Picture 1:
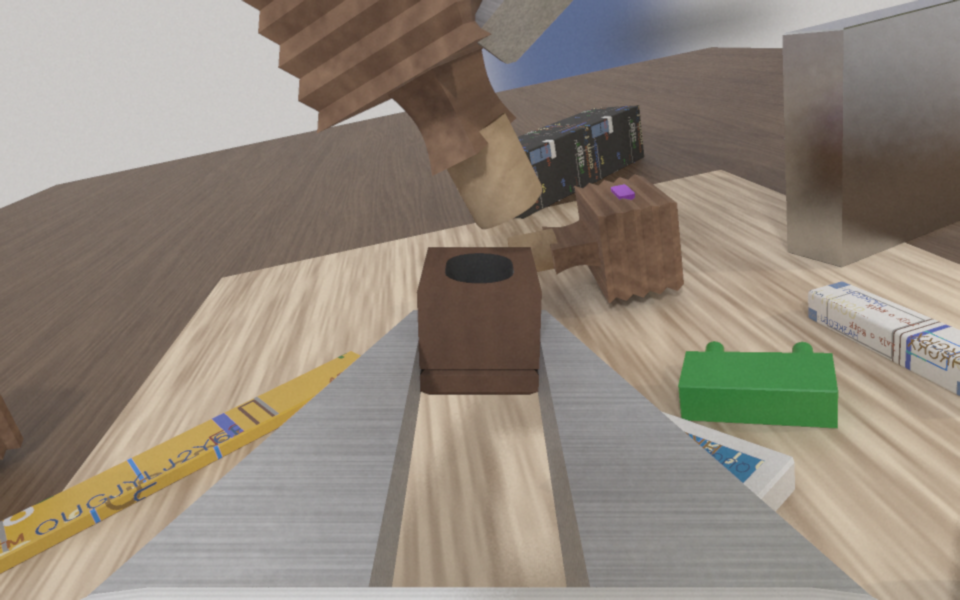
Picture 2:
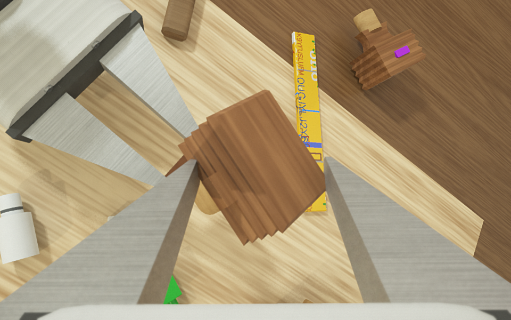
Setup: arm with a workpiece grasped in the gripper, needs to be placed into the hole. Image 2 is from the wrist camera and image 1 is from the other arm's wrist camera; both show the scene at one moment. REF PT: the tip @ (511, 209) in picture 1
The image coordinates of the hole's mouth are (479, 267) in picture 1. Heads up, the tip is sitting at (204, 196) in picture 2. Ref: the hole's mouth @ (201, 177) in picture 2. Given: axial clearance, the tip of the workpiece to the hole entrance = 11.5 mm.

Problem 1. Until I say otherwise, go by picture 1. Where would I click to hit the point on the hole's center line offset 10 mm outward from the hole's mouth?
(479, 223)

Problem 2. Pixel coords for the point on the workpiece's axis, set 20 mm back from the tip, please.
(469, 128)

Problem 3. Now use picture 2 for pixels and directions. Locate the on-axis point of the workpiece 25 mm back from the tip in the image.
(228, 182)

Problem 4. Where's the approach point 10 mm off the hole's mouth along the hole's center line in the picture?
(204, 178)

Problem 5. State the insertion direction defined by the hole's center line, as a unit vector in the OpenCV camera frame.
[-0.26, 0.05, 0.96]

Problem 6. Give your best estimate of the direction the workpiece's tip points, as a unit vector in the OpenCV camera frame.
[-0.56, 0.36, 0.74]

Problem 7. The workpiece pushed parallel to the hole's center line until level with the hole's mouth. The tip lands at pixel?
(202, 195)

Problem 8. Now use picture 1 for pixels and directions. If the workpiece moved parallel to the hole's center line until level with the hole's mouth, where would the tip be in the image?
(510, 258)

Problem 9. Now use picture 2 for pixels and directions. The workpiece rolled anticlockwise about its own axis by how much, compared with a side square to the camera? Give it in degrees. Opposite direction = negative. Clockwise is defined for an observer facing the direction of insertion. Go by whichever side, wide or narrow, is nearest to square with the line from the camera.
3

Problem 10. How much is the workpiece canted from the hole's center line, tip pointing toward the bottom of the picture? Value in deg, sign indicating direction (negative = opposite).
19

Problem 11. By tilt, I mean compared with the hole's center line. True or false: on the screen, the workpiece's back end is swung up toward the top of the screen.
True

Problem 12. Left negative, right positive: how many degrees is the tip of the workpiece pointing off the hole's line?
-20°

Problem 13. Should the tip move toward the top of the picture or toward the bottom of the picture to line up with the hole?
up

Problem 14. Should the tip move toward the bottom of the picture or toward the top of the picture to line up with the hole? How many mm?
10 mm up

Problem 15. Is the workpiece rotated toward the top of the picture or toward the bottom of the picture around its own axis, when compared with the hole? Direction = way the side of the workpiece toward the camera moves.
up

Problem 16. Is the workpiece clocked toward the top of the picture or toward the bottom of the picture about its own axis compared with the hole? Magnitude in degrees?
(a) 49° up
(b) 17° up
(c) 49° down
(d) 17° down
b
